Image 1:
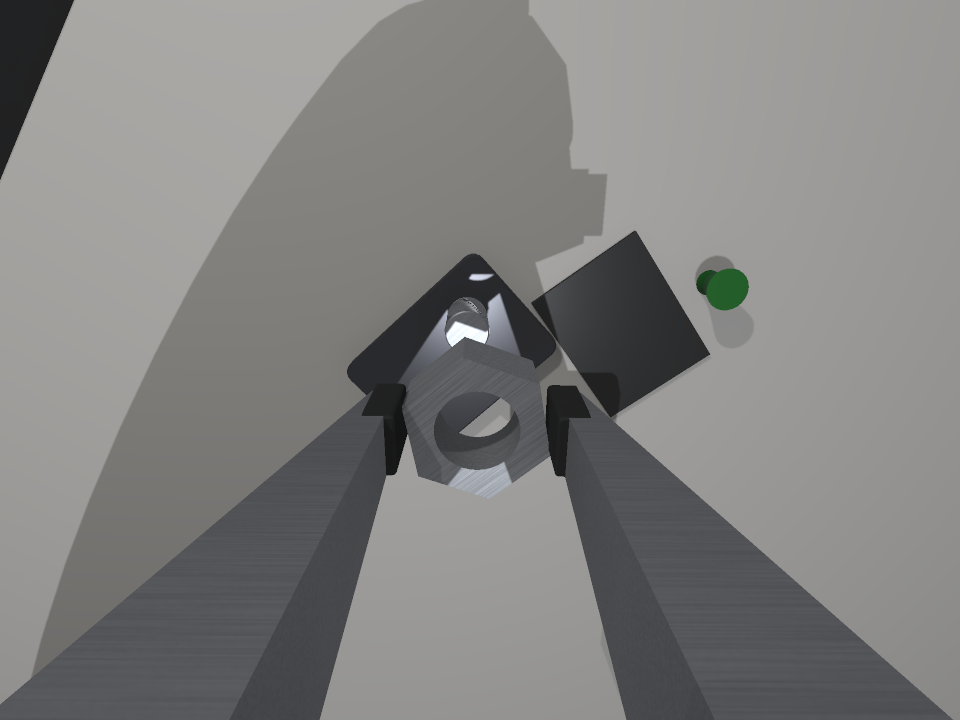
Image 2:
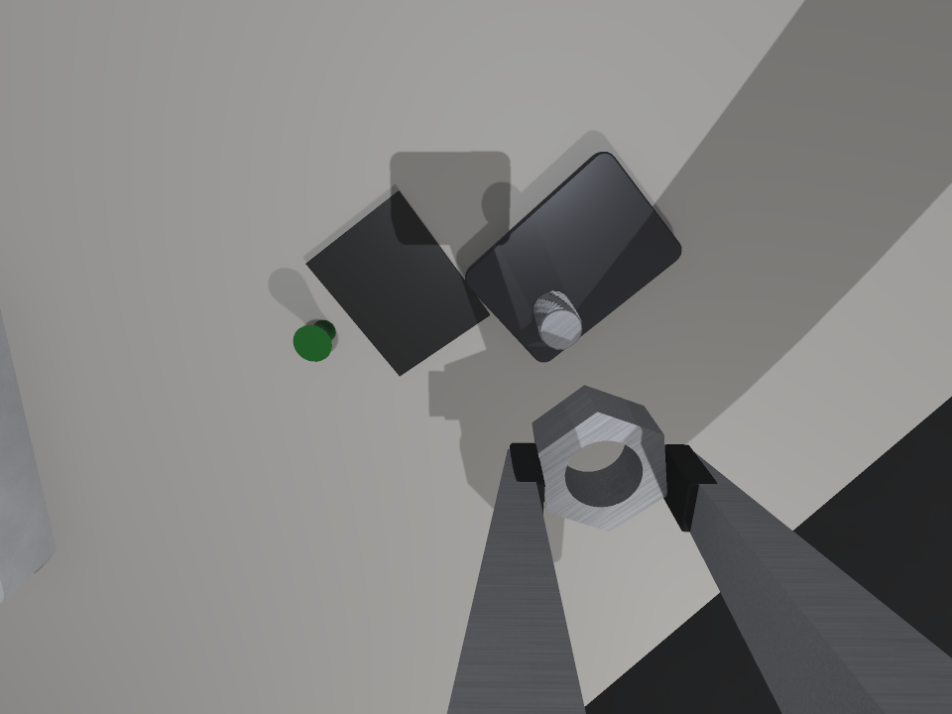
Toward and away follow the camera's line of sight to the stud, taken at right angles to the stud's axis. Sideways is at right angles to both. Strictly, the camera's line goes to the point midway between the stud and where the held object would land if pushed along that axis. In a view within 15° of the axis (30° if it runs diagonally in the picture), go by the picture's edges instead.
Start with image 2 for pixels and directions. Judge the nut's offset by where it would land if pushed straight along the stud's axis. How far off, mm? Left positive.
4.7 mm

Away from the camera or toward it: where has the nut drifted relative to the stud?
Away from it

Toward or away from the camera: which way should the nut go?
Toward the camera

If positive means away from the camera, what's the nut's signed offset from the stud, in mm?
+2.7 mm
